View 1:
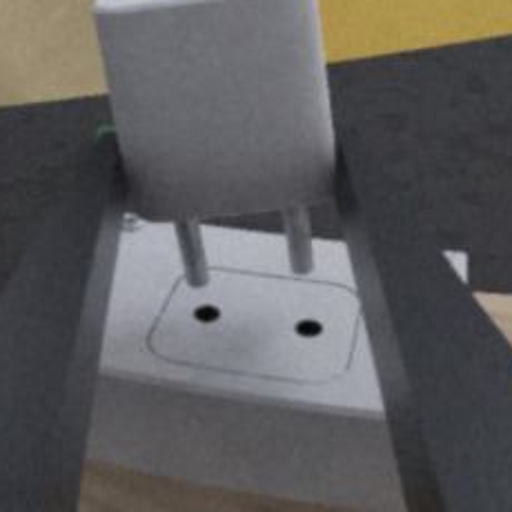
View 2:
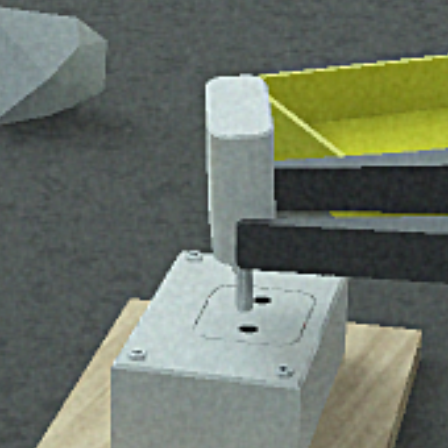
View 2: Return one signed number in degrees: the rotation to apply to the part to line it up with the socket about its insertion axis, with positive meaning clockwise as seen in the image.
16

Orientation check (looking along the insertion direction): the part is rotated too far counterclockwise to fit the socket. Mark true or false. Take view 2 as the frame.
True

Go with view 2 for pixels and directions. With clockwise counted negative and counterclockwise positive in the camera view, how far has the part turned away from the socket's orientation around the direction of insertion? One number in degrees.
+16°

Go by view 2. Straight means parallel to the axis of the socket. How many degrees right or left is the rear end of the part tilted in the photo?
2° left.

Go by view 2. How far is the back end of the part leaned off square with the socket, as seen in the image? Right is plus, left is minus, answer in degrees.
-2°

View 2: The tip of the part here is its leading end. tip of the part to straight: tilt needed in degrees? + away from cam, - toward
-8°

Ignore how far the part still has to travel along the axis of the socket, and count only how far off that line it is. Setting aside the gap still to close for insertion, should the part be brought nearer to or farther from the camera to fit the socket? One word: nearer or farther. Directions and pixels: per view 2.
farther

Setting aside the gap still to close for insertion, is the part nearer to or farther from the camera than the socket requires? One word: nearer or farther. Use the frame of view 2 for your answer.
nearer

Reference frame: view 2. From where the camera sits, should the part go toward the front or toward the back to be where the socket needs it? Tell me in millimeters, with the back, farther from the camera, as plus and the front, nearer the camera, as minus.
+1 mm

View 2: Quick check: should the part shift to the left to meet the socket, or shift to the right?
It should shift to the right.

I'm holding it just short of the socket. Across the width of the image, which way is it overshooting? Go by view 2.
To the left.
